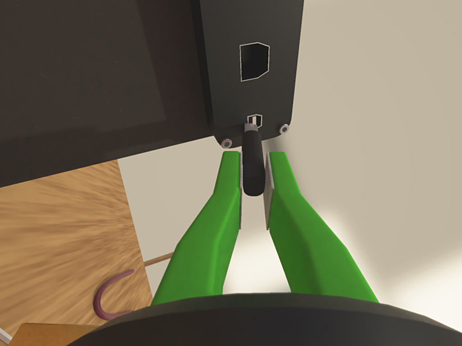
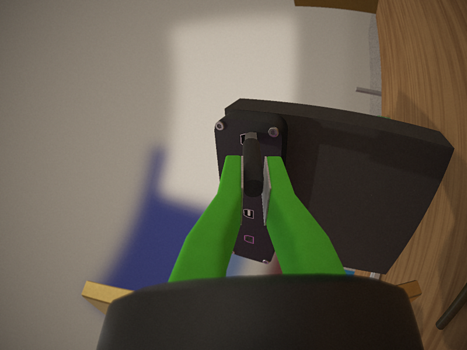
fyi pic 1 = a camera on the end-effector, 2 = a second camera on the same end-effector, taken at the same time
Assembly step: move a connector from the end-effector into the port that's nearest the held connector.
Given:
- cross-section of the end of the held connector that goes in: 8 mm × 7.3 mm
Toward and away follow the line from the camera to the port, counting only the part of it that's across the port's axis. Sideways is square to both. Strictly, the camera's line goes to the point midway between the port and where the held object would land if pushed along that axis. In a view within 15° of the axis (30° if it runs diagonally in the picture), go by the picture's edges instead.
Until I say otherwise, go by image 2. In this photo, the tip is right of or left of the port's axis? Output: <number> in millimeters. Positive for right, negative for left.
+0.7

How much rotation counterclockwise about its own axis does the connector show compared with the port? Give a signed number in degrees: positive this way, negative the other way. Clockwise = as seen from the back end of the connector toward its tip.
-4

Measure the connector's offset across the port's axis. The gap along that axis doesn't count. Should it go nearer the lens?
No

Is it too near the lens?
Yes

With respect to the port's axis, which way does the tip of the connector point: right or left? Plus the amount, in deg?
Left, 19°

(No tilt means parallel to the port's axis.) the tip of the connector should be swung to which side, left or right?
right
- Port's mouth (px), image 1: (254,122)
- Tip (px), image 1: (250,129)
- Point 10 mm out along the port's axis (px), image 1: (262,130)
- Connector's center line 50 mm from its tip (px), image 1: (253,184)
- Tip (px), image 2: (250,137)
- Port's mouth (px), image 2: (246,140)
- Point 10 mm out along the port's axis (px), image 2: (241,146)
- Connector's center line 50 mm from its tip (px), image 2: (253,186)
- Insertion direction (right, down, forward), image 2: [0.40, -0.53, 0.75]
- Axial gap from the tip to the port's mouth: 1.5 mm
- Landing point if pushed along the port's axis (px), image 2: (251,136)
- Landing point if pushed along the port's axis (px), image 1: (249,128)
